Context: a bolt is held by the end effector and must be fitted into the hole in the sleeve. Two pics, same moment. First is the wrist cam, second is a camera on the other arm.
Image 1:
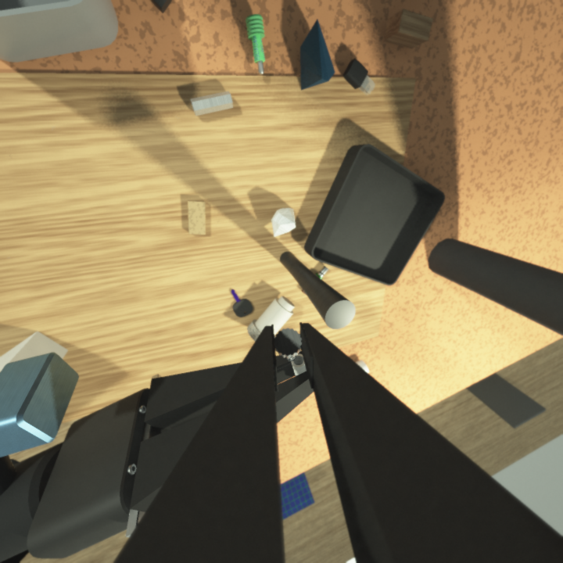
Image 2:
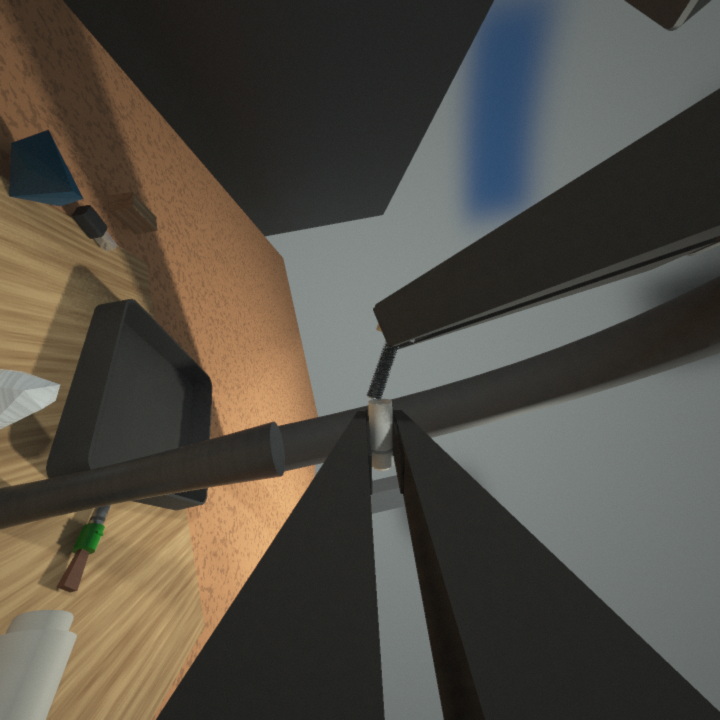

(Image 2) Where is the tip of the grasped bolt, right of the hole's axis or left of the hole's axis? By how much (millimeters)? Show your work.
Tip at (373, 397), hole at (380, 401)
Gap along the axis ≈ 2.5 mm
Pushed straight in, it lands at (373, 404)
Its miss has a component of 6.5 px left
Scale that way ≈ 2.66 px/mm
Offset = 6.5 / 2.66 = 2.4 mm
=> 2.4 mm left
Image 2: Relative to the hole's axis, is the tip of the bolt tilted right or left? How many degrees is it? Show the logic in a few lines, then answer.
Tip at (373, 397)
10 mm back along its center line: (382, 372)
If it were straight, that would be at (373, 371)
The difference has a component of 9.3 px right
At about 2.74 px/mm, that's 9.3 / 2.74 = 3.4 mm
Its rear end leans asin(3.4 / 10) = 20° that way, so its tip points left
=> 20 deg left
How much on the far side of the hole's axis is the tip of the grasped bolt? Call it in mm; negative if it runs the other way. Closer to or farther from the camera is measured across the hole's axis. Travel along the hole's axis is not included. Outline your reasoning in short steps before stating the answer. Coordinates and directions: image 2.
Image 2: tip at (373, 397), hole at (380, 401)
Image 1: tip at (291, 356), hole at (298, 360)
Let g be the gap along the axis, d the offset away from image 2's camera, and s the offset to the right in image 2
s ≈ -2.4 mm
In image 2 it looks 1.4 mm out along the axis: 0.96 g + 0.27 d = 1.4
In image 1 it looks -3.7 mm across the axis (right is positive): 1.0 d + 0.03 s = -3.7
Solving: g = 2.5 mm, d = -3.6 mm
=> -3.6
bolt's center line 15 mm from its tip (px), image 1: (289, 349)
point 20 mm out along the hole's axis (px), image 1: (292, 340)
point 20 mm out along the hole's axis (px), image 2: (379, 349)
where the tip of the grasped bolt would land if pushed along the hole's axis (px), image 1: (291, 358)
